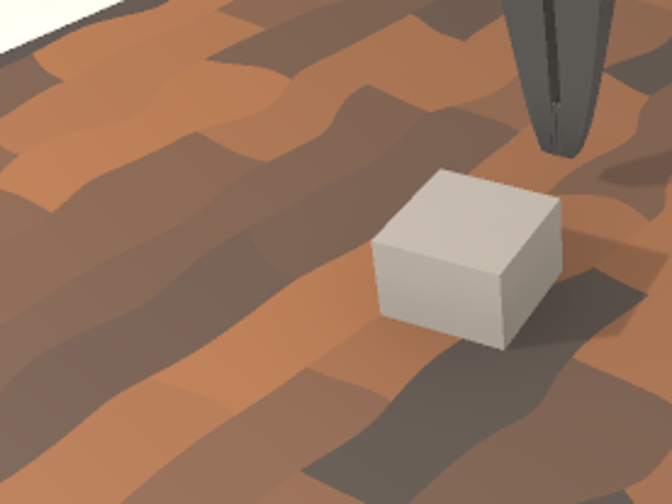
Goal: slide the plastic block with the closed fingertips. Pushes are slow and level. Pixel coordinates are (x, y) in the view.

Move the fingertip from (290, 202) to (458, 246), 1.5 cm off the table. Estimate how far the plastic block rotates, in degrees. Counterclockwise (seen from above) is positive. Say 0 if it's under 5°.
0
